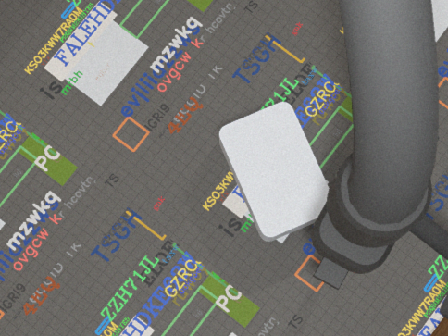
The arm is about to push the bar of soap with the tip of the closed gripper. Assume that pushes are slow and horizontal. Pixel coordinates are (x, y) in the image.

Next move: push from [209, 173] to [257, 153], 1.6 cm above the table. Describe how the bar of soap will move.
It slides, and turns clockwise by about 25° (seen from above).
